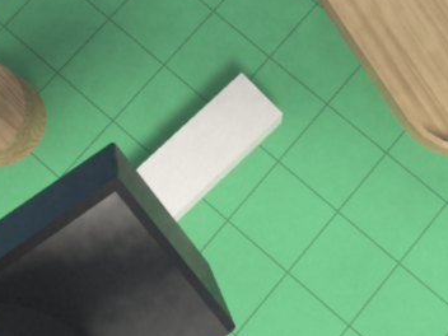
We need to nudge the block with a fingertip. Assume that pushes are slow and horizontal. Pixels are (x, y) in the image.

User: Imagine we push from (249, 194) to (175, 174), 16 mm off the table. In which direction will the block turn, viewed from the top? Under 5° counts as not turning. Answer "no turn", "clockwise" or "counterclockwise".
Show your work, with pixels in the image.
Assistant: In the image, it goes mostly left.
The center of mass is at (204, 152).
The push's line passes below the center of mass.
Pushing left, below the center of mass, turns it clockwise.
Answer: clockwise
